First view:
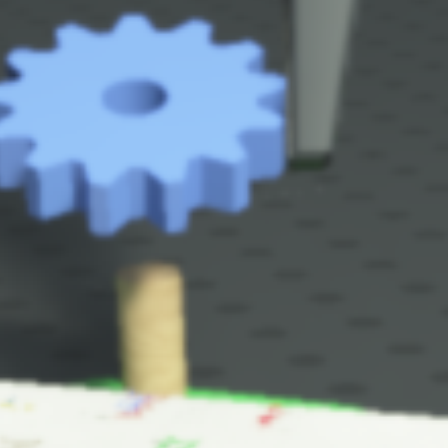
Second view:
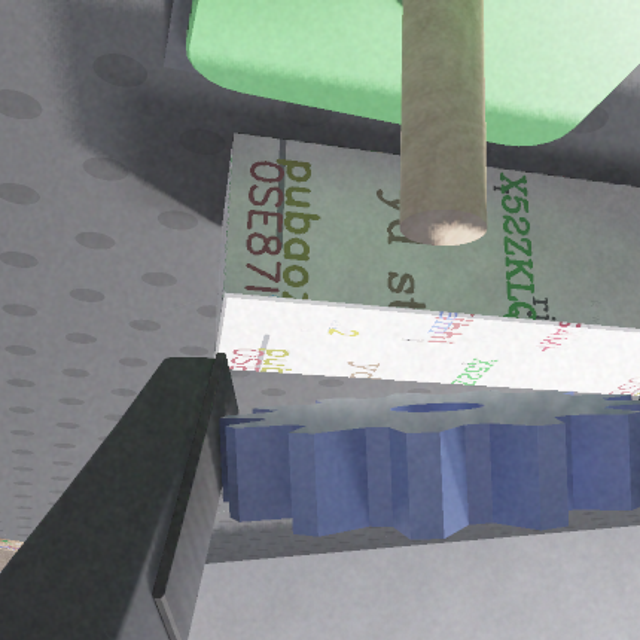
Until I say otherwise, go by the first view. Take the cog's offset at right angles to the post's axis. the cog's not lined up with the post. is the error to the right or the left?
to the left
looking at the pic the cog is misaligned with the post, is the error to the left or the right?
to the left
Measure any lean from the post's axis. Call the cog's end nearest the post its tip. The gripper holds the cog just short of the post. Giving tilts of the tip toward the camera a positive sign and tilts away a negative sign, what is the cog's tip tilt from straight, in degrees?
-18°
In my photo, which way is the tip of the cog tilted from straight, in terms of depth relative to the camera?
Away from the camera
